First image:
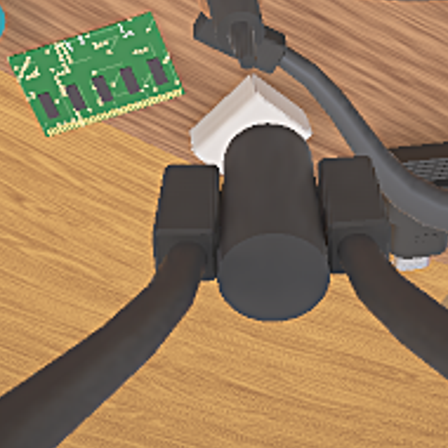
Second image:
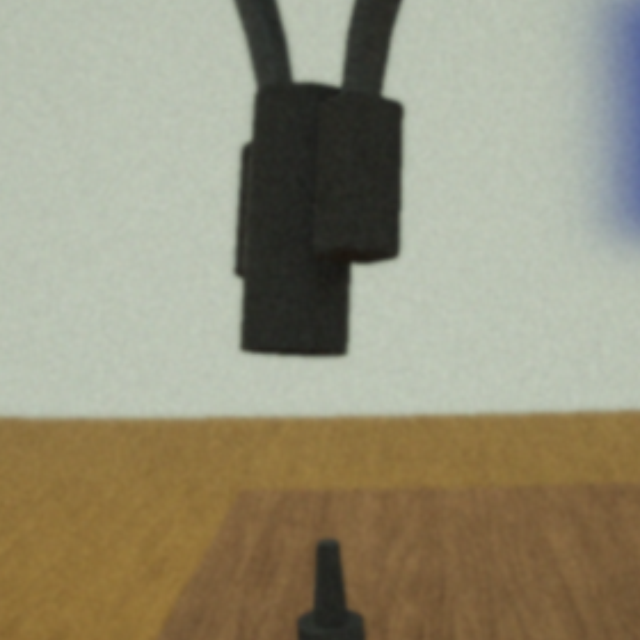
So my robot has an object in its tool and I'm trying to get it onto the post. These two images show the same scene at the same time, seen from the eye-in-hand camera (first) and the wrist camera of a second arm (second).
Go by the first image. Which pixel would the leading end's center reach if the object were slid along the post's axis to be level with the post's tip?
[247, 81]
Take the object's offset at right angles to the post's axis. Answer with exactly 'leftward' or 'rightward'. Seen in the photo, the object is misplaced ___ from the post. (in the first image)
leftward
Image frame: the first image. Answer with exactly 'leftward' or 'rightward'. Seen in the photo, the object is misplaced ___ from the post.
leftward
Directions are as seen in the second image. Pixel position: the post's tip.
[327, 541]
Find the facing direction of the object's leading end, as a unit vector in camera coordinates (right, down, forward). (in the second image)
[-0.04, 1.00, -0.07]
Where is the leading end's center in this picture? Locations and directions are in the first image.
[267, 161]
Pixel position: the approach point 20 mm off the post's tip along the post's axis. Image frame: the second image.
[322, 383]
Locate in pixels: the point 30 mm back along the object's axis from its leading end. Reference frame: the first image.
[273, 272]
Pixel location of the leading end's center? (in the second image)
[293, 353]
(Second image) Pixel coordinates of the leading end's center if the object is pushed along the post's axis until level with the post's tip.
[301, 547]
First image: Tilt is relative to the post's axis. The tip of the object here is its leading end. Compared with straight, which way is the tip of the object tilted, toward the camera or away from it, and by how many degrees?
Away from the camera, 10°
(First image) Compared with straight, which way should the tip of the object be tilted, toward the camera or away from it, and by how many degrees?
Toward the camera, 10°
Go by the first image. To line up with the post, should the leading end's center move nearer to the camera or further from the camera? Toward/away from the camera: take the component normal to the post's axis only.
Nearer
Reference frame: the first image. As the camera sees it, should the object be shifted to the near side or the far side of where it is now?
the near side
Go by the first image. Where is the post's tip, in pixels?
[248, 62]
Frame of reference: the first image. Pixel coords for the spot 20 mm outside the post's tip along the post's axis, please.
[265, 126]
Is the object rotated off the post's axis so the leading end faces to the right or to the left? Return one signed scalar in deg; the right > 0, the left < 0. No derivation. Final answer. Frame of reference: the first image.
5
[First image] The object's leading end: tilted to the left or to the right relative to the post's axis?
Right
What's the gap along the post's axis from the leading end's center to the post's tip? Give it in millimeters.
24.0 mm
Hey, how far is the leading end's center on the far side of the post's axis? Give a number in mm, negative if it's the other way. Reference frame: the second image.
-1.6
